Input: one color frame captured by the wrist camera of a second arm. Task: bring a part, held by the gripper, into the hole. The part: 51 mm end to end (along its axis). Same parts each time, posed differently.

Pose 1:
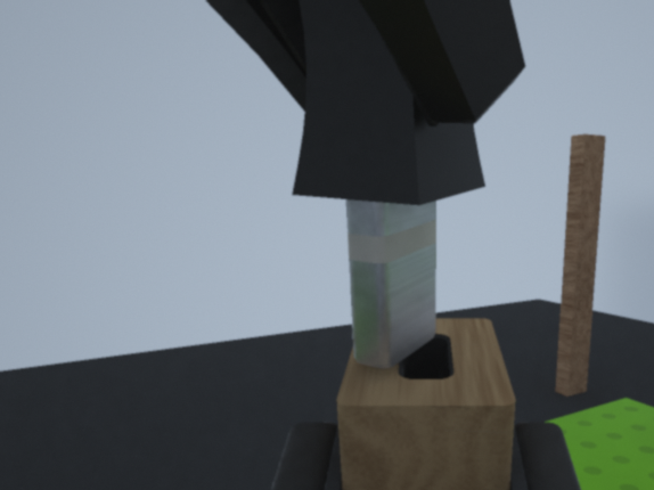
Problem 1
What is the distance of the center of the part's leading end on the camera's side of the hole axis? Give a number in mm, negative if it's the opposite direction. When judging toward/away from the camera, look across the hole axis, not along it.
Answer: 0
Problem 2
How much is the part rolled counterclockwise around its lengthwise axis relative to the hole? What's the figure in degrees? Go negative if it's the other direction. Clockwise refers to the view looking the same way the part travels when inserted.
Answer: -28
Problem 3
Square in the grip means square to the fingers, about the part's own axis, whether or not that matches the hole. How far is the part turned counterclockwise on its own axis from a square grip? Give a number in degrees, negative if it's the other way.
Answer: 22
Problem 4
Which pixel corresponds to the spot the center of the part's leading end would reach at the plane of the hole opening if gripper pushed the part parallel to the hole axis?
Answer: (397, 354)

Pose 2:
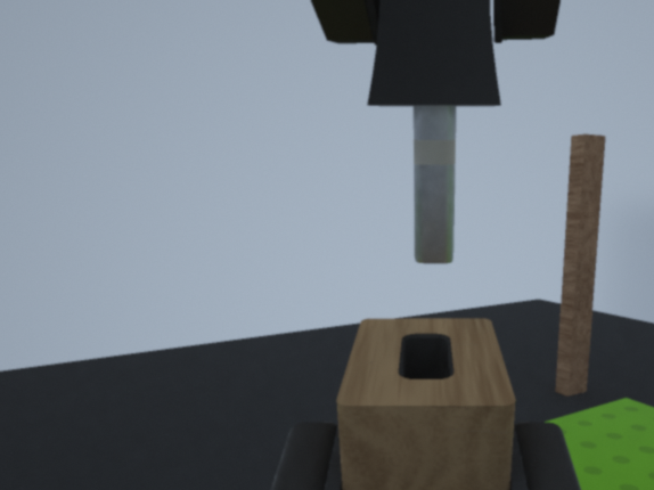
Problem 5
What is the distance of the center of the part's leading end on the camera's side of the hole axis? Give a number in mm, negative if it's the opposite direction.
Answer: -15
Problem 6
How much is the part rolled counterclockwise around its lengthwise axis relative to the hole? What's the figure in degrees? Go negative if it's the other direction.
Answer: -3
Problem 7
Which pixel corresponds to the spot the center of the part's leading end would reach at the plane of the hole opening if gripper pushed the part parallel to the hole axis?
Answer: (434, 317)

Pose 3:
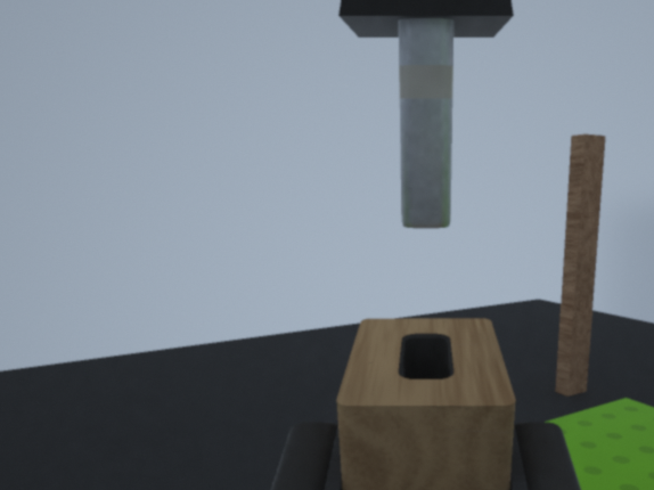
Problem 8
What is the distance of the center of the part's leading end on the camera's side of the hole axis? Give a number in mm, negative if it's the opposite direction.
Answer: 0
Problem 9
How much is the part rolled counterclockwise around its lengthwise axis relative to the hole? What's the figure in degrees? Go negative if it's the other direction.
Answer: 0
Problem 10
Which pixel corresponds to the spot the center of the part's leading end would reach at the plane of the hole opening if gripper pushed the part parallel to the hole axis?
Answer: (426, 354)

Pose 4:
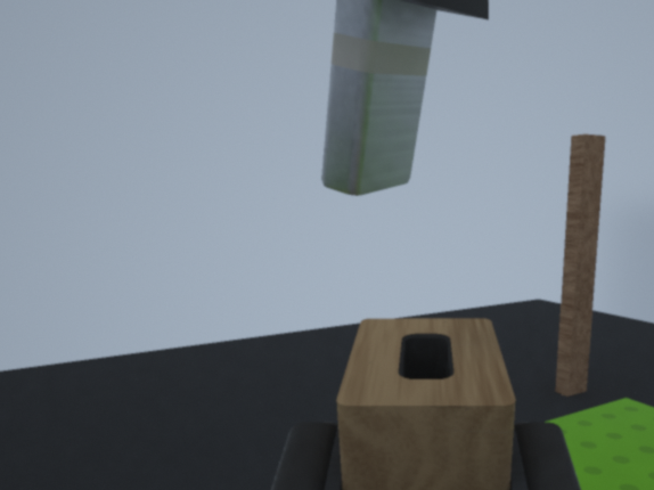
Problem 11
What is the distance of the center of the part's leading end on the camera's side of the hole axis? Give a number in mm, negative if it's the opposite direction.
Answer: -5
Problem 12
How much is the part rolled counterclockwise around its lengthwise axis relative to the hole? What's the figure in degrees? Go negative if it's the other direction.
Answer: -28
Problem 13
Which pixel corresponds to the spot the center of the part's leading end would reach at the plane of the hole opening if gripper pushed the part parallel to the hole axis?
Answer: (373, 341)

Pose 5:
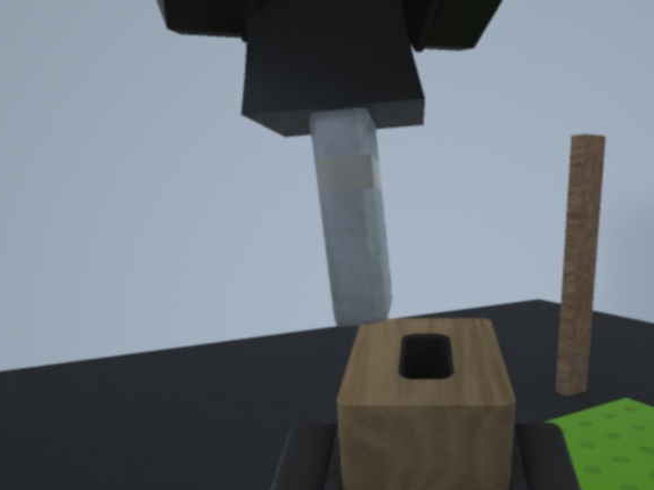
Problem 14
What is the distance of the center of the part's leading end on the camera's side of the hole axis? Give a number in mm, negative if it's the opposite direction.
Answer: 9
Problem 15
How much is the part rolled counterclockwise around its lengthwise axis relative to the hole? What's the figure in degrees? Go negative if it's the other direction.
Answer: 1
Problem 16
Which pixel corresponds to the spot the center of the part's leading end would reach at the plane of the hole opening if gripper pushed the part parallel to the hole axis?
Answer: (369, 385)

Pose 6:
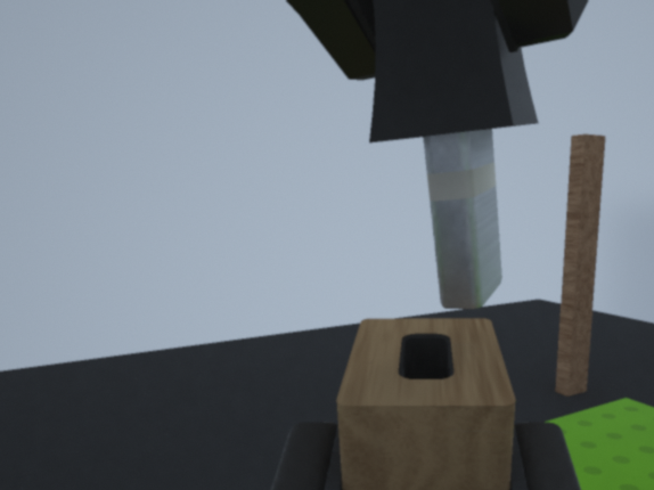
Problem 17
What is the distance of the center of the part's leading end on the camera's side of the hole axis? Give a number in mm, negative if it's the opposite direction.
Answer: -3
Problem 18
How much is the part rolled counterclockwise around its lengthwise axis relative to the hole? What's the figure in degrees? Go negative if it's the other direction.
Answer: -19
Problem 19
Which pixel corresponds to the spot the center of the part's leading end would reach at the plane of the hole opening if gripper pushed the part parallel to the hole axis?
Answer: (471, 345)

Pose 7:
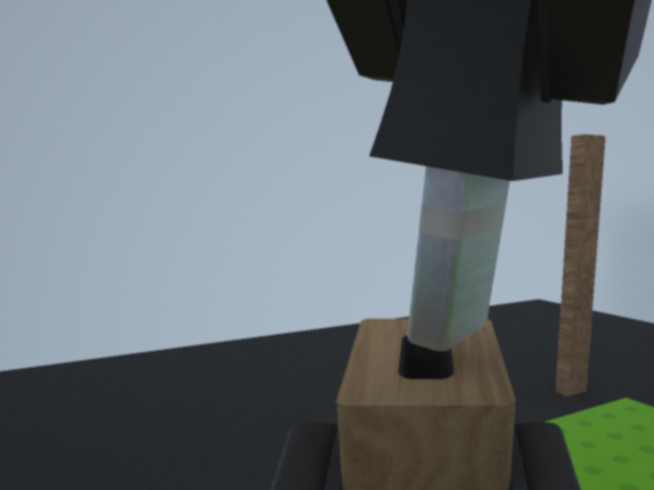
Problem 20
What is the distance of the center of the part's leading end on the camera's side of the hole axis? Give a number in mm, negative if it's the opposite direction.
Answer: 2
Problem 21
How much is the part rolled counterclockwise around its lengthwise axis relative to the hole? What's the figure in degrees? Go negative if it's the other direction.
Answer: -28
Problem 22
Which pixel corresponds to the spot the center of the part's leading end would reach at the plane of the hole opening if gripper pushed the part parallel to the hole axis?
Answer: (448, 360)

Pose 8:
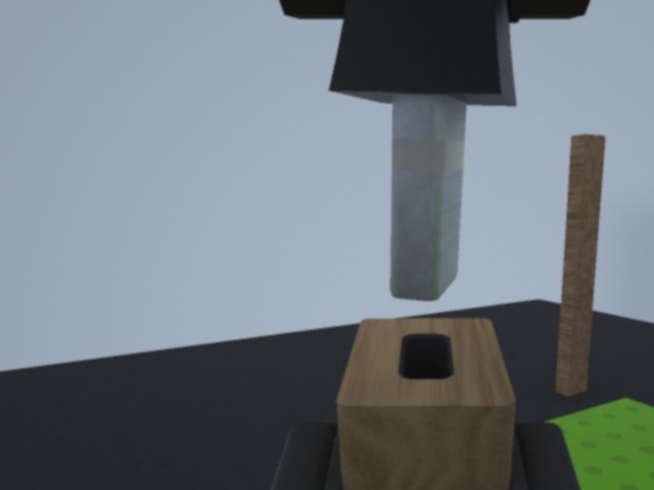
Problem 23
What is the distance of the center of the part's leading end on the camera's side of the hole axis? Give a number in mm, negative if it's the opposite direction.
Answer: 5
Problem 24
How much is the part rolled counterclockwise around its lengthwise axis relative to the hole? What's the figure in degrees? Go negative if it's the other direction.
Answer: -13
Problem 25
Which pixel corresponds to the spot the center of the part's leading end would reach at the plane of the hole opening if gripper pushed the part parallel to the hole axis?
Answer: (426, 369)
